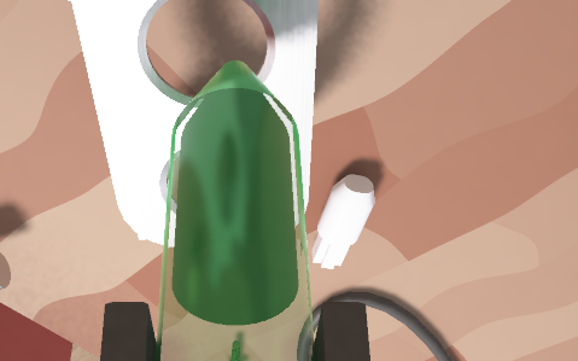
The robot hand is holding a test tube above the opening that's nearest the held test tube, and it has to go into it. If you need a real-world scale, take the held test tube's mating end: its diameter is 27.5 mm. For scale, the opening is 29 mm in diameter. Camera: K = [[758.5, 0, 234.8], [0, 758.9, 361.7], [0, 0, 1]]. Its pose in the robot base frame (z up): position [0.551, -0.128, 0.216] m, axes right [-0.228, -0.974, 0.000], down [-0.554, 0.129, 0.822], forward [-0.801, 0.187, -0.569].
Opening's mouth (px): [206, 50]
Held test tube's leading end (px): [235, 73]
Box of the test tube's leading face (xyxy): [220, 60, 249, 86]
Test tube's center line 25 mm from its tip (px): [235, 144]
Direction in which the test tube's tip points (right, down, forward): [0.00, -0.82, 0.57]
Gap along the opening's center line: 7.6 mm
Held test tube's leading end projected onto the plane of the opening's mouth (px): [235, 54]
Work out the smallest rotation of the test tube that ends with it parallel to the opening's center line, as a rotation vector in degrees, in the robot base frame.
[0, 0, 0]
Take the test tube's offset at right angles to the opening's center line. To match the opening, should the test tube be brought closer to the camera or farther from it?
Closer
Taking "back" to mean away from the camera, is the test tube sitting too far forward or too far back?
too far back
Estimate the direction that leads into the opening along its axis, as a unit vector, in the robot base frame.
[0.00, 0.00, -1.00]
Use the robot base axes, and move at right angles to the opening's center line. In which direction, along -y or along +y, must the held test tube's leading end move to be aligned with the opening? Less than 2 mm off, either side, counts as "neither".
+y
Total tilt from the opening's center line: 0°
